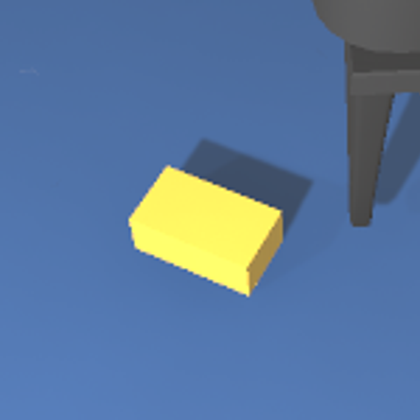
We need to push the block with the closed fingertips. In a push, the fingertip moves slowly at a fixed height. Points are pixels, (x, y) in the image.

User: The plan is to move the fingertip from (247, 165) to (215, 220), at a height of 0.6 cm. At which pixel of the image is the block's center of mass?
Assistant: (207, 229)

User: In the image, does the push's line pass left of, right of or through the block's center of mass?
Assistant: Through it

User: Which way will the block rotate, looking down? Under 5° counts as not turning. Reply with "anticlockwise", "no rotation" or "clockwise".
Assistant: no rotation
